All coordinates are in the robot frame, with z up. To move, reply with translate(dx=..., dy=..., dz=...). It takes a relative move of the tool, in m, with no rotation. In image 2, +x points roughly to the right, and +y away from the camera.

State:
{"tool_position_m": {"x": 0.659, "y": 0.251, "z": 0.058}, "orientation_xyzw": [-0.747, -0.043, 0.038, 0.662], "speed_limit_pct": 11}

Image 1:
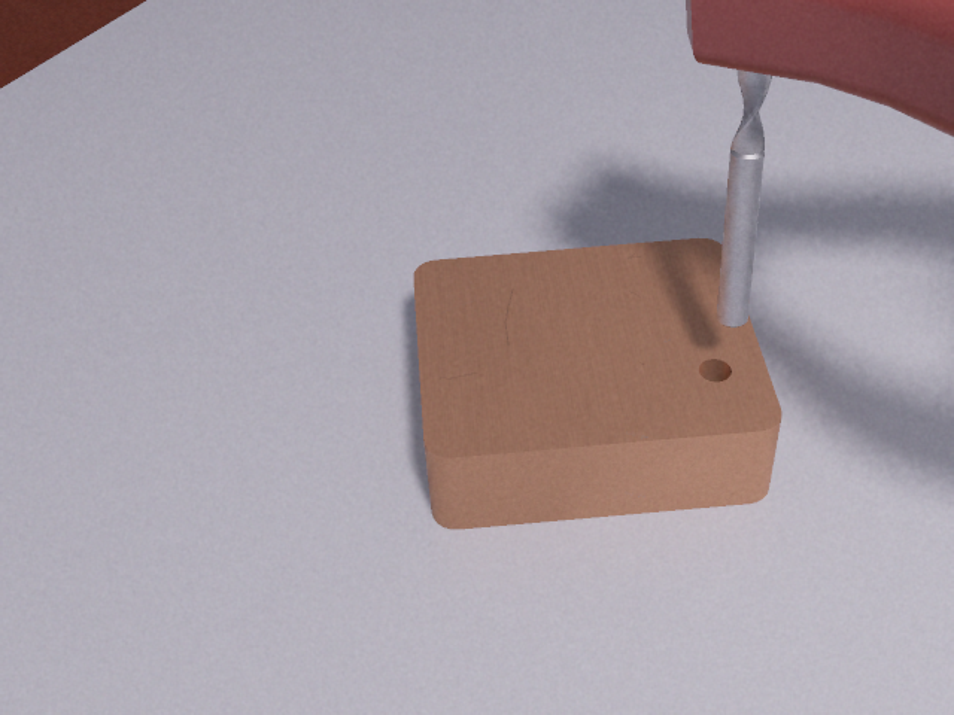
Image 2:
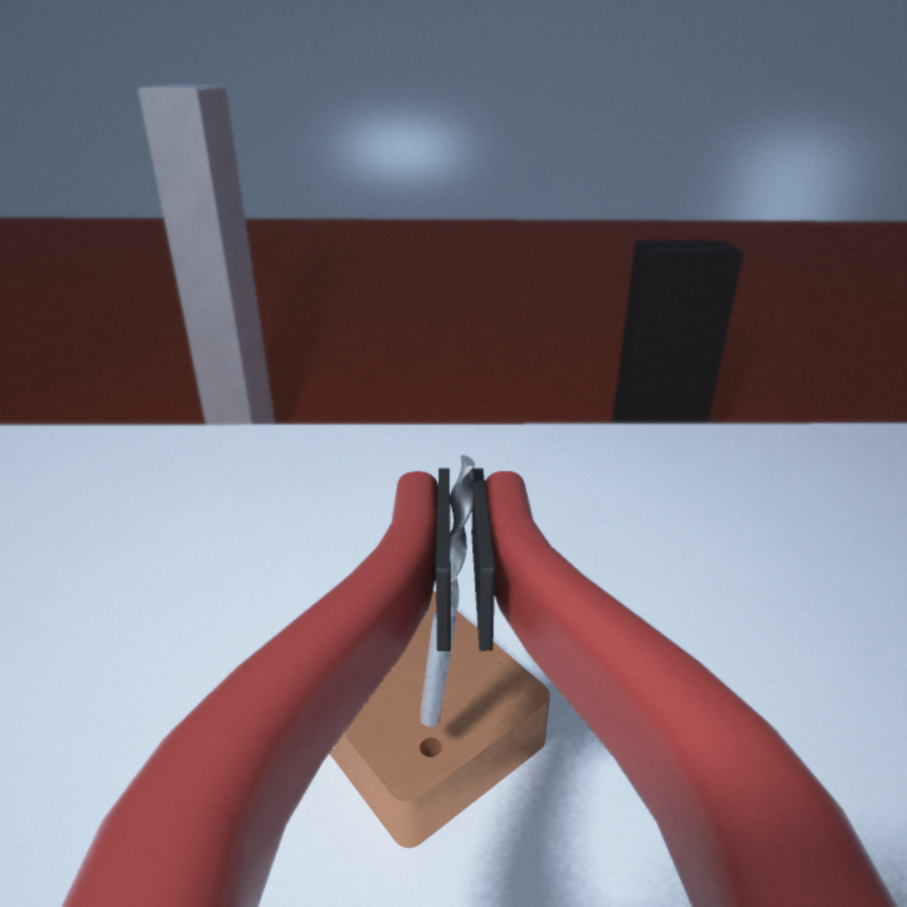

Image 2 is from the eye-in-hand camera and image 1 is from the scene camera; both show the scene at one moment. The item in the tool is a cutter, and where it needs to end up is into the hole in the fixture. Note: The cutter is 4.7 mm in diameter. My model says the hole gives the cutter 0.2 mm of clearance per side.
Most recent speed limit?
11%

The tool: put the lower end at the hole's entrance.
translate(dx=0.000, dy=0.002, dz=-0.011)
